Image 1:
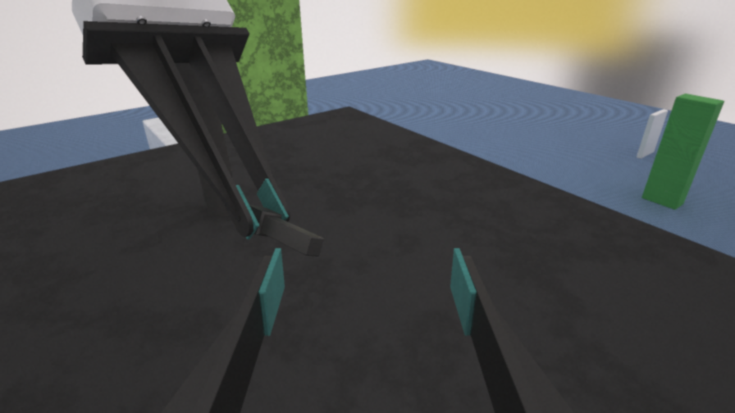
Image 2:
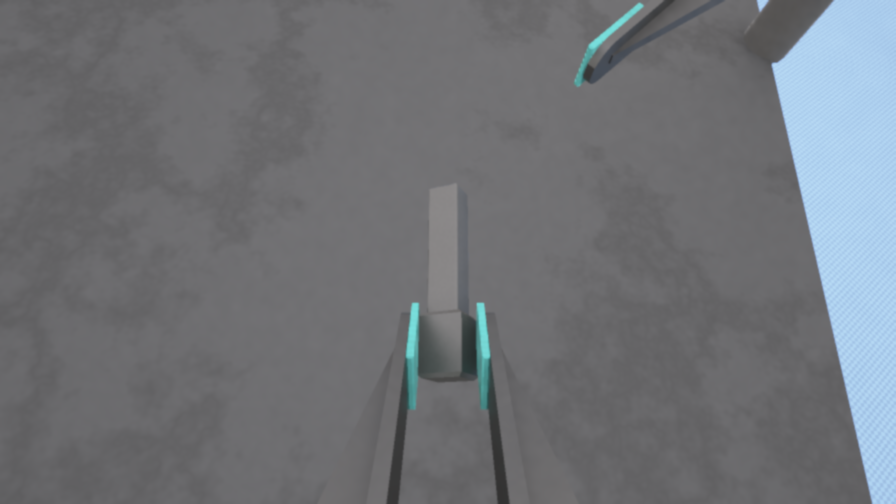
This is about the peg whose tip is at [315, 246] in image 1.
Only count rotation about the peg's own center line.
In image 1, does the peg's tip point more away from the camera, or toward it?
Toward
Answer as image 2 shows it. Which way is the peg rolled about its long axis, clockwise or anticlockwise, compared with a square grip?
Anticlockwise
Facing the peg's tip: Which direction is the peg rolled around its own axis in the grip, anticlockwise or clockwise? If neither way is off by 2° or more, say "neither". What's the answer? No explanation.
Clockwise
